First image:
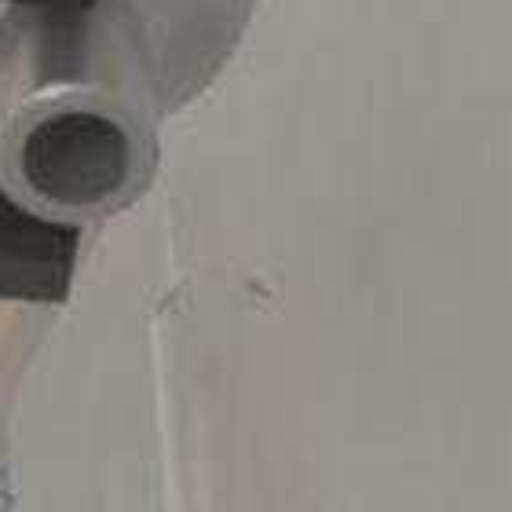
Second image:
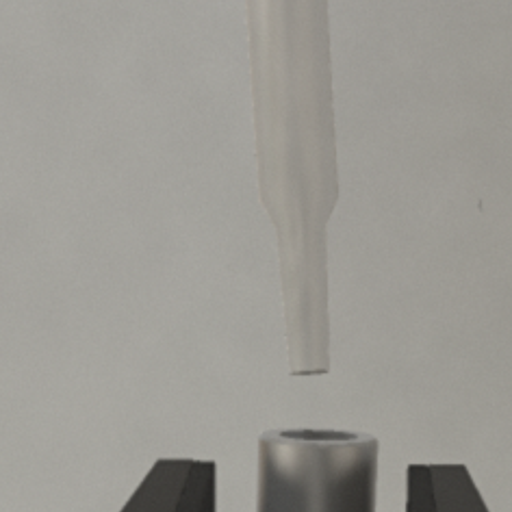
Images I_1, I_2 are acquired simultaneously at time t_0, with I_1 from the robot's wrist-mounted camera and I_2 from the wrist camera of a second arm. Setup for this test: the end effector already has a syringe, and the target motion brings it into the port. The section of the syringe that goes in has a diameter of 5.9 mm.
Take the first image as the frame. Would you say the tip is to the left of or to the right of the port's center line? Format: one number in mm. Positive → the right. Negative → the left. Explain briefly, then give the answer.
Tip at (195, 191), port at (76, 158)
Gap along the axis ≈ 6.1 mm
Pushed straight in, it lands at (189, 148)
Its miss has a component of 113.2 px to the right
Scale that way ≈ 12.6 px/mm
Offset = 113.2 / 12.6 = 9.0 mm
Final answer: 9.0
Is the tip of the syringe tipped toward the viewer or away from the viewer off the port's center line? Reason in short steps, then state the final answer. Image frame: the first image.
If it were straight, the syringe would be seen about 35° from end-on
It's seen about 29° from end-on
Its rear end leans 35 - 29 = 6° toward the viewer, so its tip points away from the viewer
Final answer: away
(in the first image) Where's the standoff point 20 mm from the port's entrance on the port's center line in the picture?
(85, 312)
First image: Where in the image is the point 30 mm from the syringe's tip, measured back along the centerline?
(229, 415)
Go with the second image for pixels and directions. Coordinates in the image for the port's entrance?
(318, 435)
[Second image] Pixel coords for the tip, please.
(309, 372)
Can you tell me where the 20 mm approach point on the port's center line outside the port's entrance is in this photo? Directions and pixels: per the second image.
(324, 253)
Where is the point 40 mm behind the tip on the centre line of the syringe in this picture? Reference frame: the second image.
(287, 15)
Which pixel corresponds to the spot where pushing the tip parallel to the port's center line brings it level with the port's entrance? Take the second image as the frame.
(307, 424)
